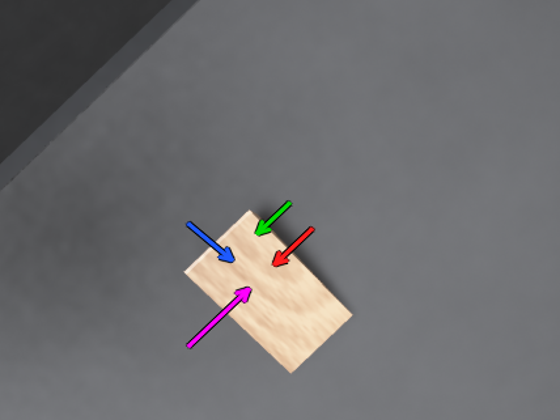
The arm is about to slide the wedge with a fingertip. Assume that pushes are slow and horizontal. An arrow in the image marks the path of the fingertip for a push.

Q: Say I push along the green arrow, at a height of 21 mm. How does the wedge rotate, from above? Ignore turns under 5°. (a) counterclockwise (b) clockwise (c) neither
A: a
